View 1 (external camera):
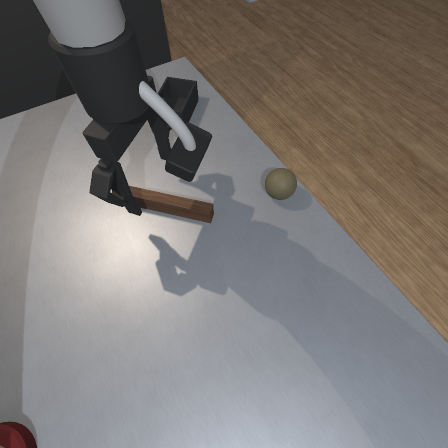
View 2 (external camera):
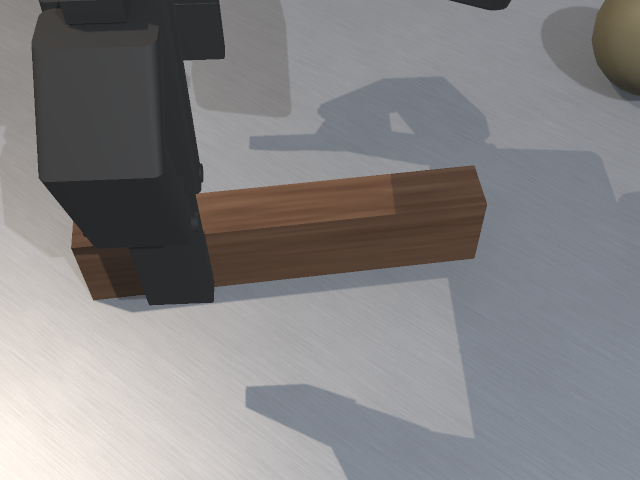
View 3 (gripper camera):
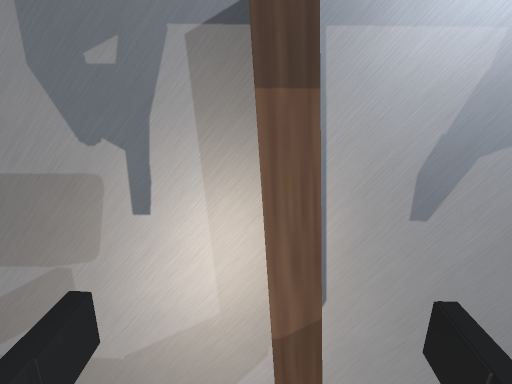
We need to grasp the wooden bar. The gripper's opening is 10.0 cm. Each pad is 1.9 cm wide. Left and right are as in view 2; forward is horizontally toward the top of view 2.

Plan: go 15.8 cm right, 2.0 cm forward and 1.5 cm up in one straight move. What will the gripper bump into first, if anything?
Nothing
